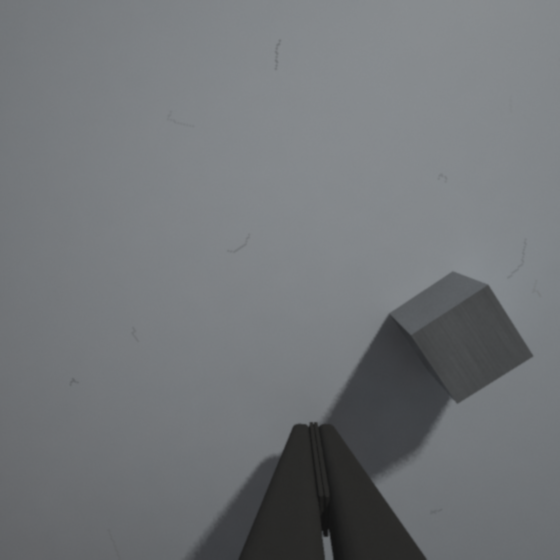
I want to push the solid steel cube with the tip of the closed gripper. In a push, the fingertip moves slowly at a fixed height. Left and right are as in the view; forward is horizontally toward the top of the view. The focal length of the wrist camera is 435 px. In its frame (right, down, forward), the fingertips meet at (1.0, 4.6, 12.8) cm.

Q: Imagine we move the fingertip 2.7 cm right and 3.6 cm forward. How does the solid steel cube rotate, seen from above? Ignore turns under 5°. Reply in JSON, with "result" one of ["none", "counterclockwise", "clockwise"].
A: {"result": "clockwise"}

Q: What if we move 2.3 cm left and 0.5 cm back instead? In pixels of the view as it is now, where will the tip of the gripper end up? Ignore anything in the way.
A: (233, 452)

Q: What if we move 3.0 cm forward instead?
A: (314, 341)
